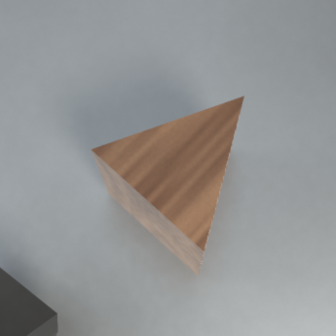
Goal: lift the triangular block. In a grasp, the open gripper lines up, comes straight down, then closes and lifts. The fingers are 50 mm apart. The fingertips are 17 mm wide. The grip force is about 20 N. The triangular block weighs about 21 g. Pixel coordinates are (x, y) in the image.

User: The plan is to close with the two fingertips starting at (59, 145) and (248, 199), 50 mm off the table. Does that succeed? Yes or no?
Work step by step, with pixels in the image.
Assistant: Way in: clear.
Between the pads: nothing. They close 6 mm short of it.
Answer: No
